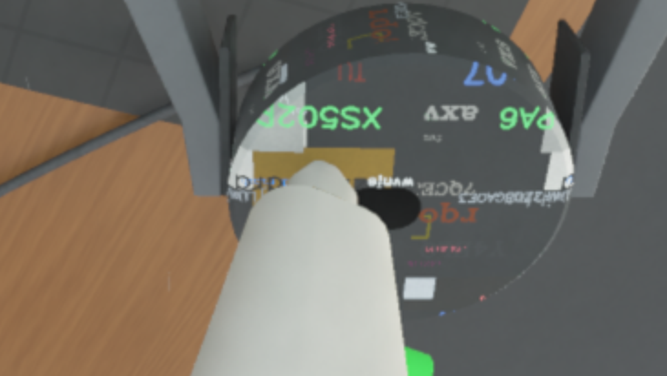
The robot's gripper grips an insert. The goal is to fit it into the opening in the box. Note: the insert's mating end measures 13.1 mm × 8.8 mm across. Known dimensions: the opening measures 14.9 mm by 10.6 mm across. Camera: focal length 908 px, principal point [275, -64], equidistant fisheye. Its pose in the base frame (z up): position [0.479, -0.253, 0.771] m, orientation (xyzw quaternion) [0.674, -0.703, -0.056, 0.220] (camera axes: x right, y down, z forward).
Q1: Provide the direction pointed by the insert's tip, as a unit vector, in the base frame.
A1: [0.00, -0.33, -0.94]

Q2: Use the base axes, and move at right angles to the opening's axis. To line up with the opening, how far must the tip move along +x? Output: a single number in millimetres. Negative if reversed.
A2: -9.1

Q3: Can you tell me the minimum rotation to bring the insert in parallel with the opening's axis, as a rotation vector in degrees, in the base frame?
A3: [4, 0, 0]

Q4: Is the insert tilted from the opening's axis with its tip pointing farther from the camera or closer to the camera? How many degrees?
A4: 0.5° farther

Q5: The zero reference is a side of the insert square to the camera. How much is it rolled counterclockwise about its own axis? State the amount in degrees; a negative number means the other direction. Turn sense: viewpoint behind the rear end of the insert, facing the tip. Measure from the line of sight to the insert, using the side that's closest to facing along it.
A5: -22.9

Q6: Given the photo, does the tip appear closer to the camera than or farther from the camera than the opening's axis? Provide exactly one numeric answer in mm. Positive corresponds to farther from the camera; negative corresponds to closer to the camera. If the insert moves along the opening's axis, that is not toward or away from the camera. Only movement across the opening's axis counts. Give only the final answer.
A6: -10.1

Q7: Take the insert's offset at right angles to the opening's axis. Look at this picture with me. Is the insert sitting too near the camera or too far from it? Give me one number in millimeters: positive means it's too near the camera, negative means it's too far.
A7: +10.1 mm

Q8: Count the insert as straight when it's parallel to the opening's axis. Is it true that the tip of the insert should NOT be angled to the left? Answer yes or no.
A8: no

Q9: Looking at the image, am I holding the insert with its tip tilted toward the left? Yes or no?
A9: No

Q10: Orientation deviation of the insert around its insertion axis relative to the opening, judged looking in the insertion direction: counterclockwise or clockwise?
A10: clockwise

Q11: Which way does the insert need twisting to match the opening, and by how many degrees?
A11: Counterclockwise, 25.3°

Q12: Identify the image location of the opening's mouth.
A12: [382, 208]

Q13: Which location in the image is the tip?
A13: [323, 171]

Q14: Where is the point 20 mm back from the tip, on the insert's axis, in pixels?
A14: [316, 243]

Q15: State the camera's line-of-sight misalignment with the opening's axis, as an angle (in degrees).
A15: 40.0

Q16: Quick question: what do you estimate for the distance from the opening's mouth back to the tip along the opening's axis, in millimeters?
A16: 0.3

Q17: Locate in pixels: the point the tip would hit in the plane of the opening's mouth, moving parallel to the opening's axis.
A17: [323, 170]

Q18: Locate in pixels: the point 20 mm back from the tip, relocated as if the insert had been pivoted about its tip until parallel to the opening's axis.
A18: [324, 244]
